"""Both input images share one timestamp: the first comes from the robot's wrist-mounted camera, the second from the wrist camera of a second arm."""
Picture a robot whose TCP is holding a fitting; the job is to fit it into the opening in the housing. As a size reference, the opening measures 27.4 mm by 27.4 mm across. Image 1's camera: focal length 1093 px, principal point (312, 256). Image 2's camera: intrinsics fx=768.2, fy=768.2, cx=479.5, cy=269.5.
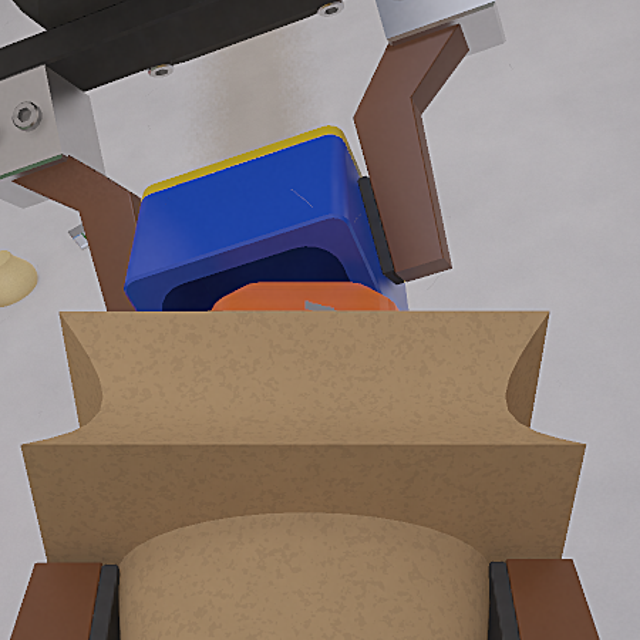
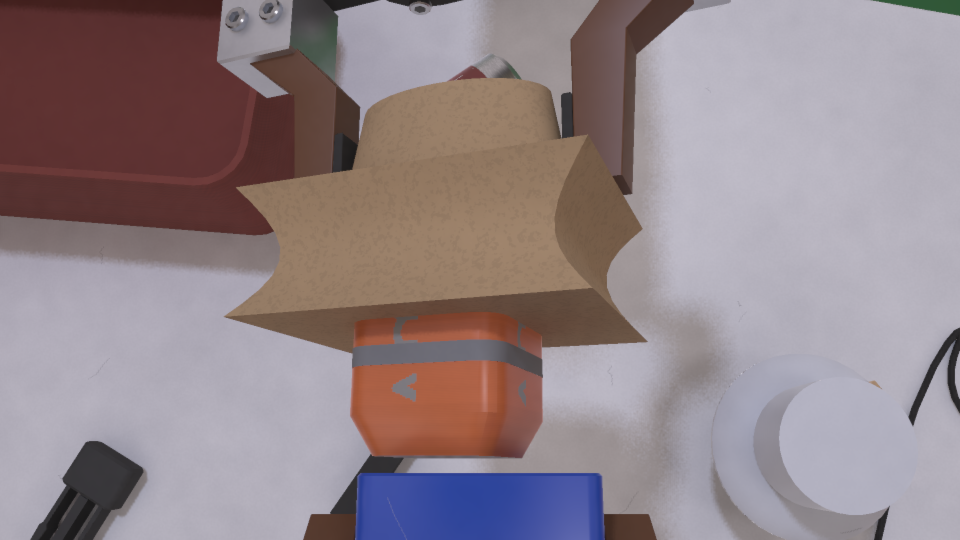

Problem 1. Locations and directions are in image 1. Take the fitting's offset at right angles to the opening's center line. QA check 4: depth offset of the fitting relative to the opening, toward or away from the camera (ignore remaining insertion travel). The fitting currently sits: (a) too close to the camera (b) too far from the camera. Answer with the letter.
a
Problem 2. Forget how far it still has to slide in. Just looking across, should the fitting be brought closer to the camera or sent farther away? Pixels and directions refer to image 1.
farther away
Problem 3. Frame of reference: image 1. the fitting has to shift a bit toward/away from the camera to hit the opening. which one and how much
away, 2.0 mm
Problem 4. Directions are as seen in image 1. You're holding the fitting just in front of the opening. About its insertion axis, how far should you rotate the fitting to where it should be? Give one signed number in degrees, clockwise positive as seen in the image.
-21.1°
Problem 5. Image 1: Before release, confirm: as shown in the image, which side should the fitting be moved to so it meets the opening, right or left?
Left
